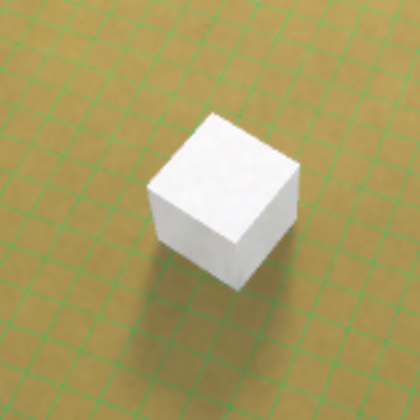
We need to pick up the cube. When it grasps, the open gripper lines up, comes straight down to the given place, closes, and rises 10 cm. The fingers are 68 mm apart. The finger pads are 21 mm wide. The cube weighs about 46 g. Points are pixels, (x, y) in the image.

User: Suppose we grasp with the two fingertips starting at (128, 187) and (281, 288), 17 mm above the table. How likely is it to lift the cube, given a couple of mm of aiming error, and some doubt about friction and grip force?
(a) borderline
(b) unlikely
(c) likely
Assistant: c
